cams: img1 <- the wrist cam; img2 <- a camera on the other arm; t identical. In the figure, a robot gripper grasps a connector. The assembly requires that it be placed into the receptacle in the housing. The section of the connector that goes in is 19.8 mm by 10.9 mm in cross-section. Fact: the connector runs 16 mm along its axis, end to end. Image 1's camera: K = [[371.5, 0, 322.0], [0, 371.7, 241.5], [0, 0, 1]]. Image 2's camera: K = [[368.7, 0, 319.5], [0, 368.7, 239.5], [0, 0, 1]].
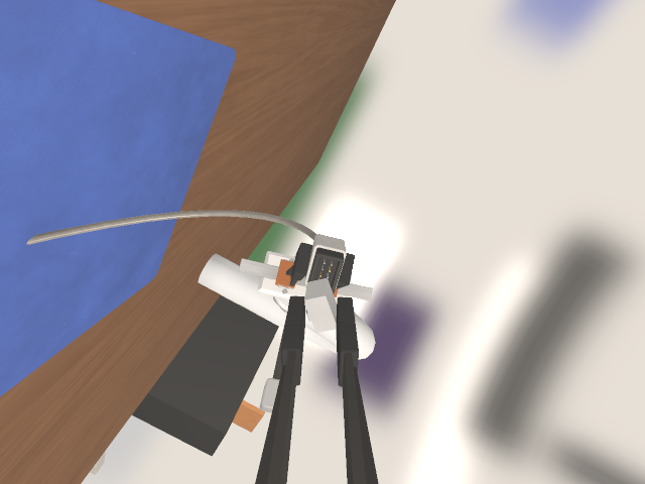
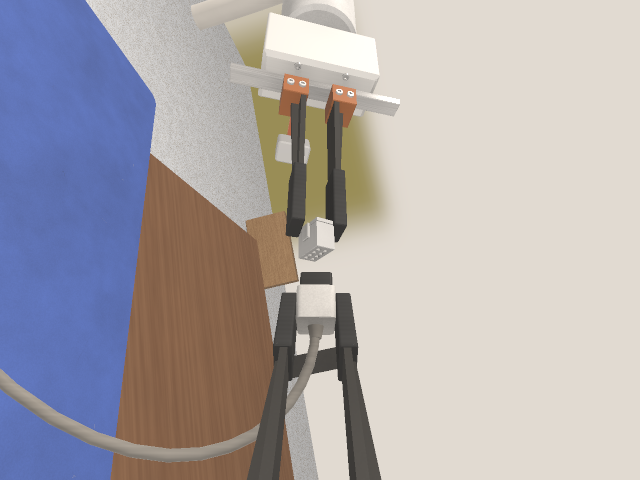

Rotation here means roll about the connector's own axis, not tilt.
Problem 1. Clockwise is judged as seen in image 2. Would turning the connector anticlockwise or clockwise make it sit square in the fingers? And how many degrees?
18° anticlockwise
